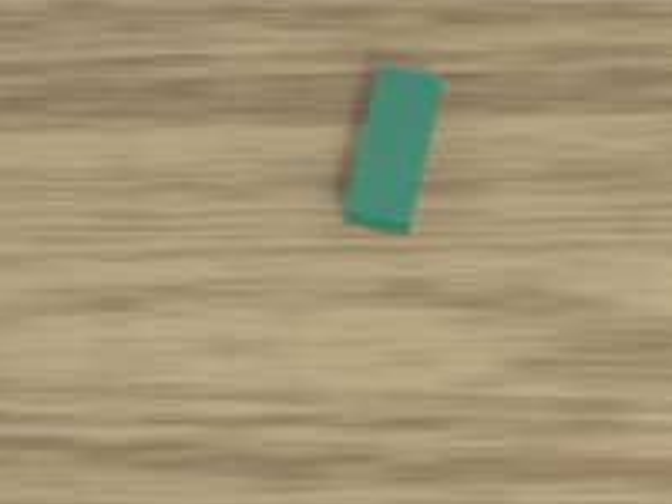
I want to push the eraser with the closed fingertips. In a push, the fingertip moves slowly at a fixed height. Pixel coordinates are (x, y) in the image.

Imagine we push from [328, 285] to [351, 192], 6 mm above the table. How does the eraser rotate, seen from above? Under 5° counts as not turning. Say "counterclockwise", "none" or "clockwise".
clockwise
